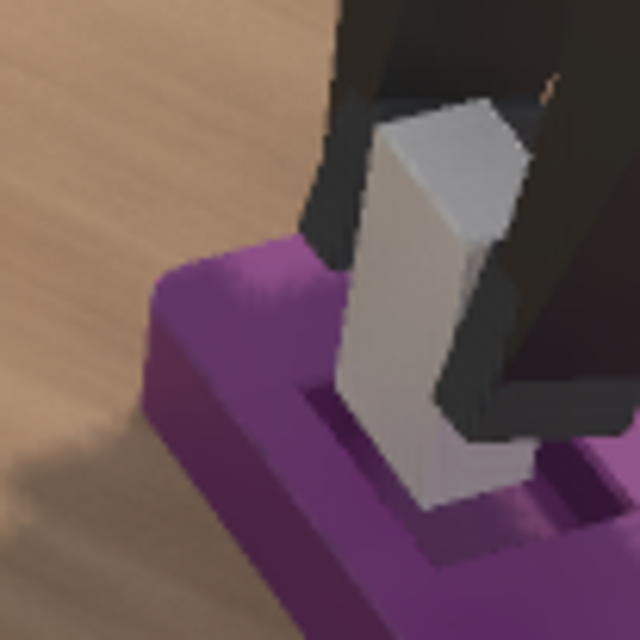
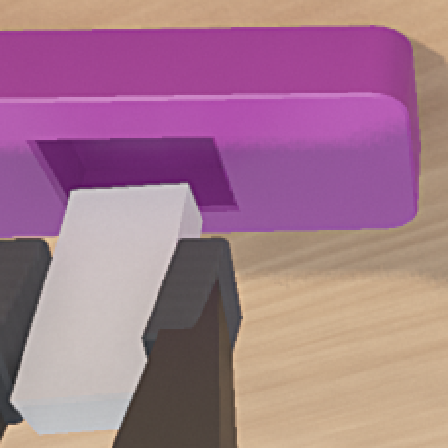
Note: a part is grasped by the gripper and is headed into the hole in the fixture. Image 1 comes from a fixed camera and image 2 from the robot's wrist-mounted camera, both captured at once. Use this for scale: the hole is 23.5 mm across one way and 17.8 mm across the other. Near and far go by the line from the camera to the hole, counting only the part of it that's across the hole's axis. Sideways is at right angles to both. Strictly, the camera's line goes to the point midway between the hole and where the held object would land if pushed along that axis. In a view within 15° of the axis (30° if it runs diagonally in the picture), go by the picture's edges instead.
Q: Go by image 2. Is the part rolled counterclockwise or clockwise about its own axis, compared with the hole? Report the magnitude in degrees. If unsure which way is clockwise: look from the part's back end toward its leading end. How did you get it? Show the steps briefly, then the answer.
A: Across its leading end, its midline runs from (86, 206) to (192, 200)
Matched to the hole, that would run from (86, 206) to (192, 200)
So it's rolled about 0°
Answer: 0 deg
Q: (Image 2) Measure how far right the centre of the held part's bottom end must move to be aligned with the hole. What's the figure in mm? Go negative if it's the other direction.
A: -1.1
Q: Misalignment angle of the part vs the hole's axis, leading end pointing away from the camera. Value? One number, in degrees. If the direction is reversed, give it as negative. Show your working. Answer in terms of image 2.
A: Leading end at (139, 203)
20 mm back along its center line: (106, 344)
If it were straight, that would be at (99, 344)
The difference has a component of 1.2 px toward the camera
At about 3.39 px/mm, that's 1.2 / 3.39 = 0.4 mm
Its back end leans asin(0.4 / 20) = 1° that way, so its leading end points away from the camera
Answer: 1
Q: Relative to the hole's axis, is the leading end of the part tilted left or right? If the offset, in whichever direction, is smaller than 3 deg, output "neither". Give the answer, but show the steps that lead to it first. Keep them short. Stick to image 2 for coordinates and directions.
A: Leading end at (139, 203)
20 mm back along its center line: (106, 344)
If it were straight, that would be at (99, 344)
The difference has a component of 6.8 px right
At about 8.38 px/mm, that's 6.8 / 8.38 = 0.8 mm
Its back end leans asin(0.8 / 20) = 2° that way, so its leading end points left
Answer: neither
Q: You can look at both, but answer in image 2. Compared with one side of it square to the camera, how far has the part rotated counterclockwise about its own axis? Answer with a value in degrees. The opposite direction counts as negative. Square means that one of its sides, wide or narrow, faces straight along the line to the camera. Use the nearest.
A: 20
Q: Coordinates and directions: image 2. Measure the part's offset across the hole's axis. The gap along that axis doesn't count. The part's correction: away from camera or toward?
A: Toward the camera.
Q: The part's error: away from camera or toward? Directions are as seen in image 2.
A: Away from the camera.
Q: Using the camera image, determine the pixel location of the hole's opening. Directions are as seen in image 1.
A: (465, 446)
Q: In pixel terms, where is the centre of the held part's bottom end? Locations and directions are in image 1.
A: (430, 437)
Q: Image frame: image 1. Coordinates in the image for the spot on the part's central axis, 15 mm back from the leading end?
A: (454, 299)
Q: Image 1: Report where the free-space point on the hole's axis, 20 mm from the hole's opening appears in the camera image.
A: (493, 255)
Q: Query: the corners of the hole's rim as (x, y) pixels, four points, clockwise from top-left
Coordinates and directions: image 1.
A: (302, 385), (493, 333), (631, 507), (437, 563)
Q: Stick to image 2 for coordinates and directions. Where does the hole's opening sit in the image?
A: (138, 177)
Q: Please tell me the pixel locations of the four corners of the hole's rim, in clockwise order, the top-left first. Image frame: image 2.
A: (32, 143), (210, 139), (234, 209), (71, 212)
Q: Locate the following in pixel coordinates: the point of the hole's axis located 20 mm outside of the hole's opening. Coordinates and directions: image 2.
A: (97, 317)
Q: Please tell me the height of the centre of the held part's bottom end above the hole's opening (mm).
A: 1.9 mm
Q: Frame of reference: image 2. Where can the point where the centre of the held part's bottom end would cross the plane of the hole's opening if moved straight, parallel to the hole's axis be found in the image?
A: (143, 190)
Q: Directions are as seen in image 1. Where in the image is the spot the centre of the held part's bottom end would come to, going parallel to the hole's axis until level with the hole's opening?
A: (427, 455)
